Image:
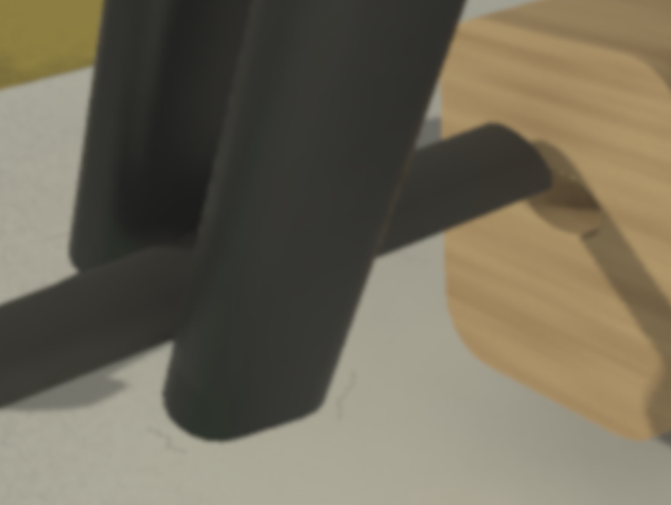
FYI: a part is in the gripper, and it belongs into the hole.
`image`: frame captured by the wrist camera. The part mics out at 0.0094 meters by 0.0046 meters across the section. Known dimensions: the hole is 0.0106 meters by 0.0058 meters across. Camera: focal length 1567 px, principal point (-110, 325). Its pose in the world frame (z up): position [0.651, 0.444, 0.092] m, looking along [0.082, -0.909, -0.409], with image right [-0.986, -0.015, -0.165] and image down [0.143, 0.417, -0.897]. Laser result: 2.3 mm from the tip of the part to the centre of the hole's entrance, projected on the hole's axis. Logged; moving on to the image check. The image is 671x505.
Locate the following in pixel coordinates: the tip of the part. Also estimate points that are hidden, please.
(521, 154)
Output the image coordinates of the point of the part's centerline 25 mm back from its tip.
(315, 233)
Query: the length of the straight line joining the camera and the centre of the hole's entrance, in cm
16.4 cm
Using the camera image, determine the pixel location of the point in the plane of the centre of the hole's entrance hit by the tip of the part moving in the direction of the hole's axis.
(541, 148)
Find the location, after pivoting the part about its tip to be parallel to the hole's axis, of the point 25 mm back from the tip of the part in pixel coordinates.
(295, 224)
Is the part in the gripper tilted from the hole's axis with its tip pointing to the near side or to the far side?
far side
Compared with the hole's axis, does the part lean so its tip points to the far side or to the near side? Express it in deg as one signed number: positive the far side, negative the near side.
6
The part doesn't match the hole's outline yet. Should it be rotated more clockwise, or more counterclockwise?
It should be rotated more counterclockwise.
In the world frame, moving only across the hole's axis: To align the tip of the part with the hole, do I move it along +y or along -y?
+y
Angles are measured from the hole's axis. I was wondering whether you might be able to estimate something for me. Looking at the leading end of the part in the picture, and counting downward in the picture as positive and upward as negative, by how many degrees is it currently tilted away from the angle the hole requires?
-3°
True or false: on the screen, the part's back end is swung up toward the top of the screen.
False
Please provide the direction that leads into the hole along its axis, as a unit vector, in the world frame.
[-0.93, -0.36, 0.00]
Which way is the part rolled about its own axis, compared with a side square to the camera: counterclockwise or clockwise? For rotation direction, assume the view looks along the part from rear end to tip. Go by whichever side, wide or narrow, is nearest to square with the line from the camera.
counterclockwise
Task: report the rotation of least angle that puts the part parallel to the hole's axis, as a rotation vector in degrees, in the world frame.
[0, 0, -7]
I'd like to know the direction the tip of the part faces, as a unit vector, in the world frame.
[-0.88, -0.47, 0.00]
